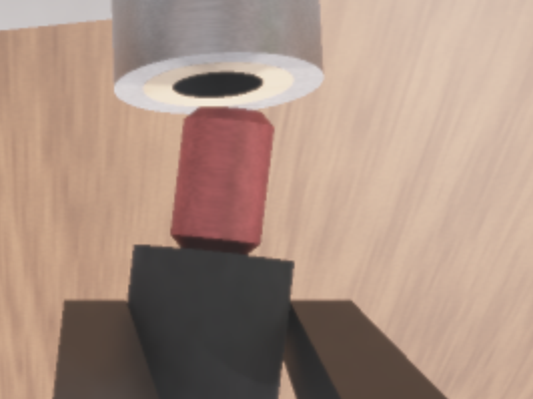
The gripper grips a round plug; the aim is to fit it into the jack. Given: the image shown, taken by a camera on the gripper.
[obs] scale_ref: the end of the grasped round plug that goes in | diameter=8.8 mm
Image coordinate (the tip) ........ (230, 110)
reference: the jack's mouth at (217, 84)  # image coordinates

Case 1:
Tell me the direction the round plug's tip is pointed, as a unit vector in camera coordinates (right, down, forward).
[0.11, -0.99, -0.03]

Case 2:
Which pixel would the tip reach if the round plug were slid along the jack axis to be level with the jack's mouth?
(228, 65)

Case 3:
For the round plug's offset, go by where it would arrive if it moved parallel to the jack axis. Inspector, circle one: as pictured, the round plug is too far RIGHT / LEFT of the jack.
Right

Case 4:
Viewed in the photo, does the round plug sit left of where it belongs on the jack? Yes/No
No

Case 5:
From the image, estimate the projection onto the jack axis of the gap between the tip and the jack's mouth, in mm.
4.5

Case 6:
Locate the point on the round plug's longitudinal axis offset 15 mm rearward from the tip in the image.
(212, 263)

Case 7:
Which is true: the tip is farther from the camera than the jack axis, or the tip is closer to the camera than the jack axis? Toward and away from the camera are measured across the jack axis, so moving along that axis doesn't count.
Closer

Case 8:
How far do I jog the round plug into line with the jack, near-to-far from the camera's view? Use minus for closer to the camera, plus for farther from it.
+6.1 mm

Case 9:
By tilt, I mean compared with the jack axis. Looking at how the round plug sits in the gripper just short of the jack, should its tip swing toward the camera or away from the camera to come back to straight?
Its tip should swing 11° away from the camera.

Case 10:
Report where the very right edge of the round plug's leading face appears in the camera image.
(262, 112)

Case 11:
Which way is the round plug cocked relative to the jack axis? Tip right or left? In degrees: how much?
9° right

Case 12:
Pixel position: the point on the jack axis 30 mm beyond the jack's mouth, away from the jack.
(229, 378)
